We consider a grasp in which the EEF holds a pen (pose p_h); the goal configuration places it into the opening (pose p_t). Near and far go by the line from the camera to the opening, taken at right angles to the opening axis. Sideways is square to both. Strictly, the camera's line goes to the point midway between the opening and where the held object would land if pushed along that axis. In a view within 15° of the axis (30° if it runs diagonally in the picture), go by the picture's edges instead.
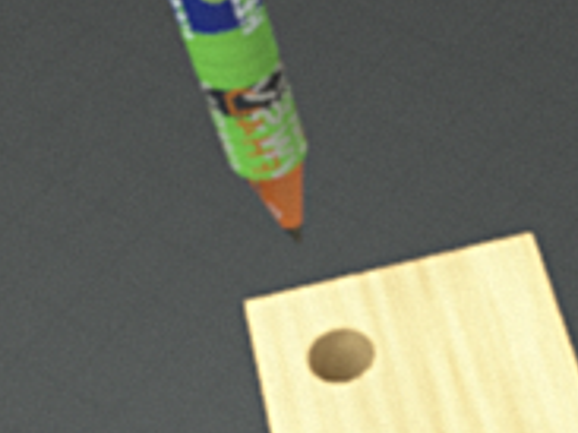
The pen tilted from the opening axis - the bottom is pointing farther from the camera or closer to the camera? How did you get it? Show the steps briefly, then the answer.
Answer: If it were straight, the pen would be seen about 40° from end-on
It's seen about 48° from end-on
Its tail end leans 48 - 40 = 8° farther from the camera, so its bottom points closer to the camera
Answer: closer
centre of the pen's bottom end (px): [298, 241]
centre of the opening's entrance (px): [341, 354]
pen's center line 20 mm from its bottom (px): [252, 106]
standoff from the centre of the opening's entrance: 22.0 mm
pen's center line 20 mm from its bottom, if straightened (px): [258, 123]
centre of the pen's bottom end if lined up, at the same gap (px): [307, 252]
